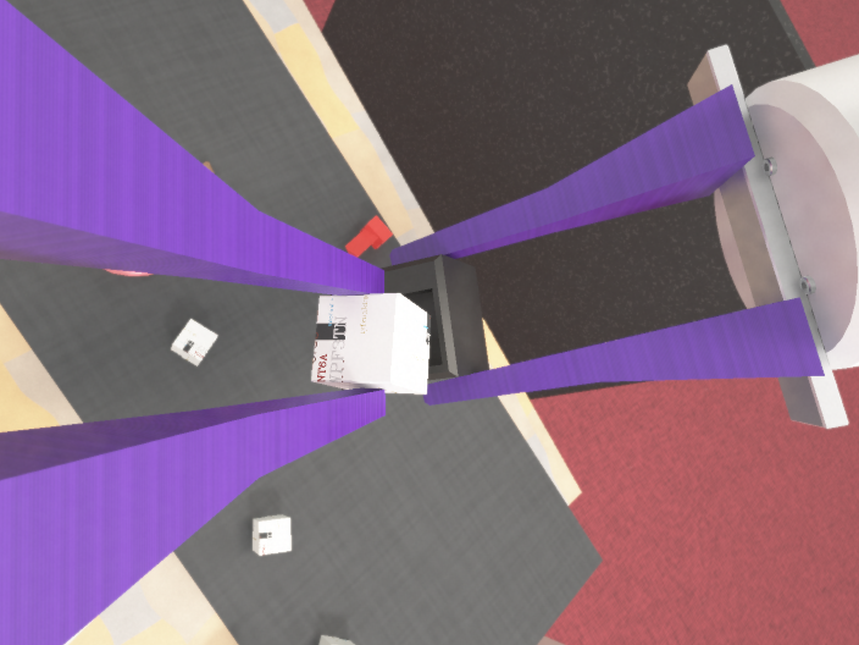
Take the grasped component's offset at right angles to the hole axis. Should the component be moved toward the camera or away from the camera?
away from the camera

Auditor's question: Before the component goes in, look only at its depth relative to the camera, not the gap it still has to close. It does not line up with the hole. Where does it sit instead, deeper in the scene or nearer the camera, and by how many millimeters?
Nearer the camera, 1 mm

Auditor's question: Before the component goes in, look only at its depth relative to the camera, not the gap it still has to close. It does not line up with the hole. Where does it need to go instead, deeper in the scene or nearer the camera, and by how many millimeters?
Deeper in the scene, 1 mm

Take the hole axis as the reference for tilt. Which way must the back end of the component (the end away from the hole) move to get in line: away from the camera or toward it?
Away from the camera

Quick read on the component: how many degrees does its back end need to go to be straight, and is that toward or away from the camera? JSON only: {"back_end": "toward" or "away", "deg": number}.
{"back_end": "away", "deg": 4}

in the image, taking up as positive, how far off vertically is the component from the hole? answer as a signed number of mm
-7 mm

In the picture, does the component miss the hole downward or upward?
It misses downward in the picture.

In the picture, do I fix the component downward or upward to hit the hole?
Fix it upward in the picture.

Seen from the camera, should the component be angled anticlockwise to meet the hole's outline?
Yes

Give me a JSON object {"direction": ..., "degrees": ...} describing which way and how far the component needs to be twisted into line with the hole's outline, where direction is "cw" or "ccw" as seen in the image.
{"direction": "ccw", "degrees": 8}

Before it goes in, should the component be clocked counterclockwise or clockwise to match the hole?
counterclockwise

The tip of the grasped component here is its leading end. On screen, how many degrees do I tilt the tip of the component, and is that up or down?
11°, up

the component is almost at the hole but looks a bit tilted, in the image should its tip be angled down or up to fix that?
its tip should be angled up.

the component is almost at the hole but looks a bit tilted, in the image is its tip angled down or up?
its tip is angled down.
